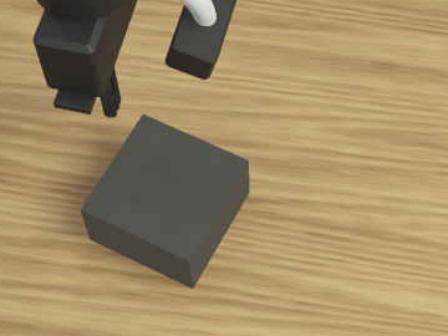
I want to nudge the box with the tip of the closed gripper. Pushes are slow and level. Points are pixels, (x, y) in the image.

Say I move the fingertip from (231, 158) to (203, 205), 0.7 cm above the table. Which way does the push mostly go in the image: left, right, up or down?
down

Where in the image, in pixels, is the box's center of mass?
(167, 200)

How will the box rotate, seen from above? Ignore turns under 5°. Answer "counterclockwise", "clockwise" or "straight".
clockwise
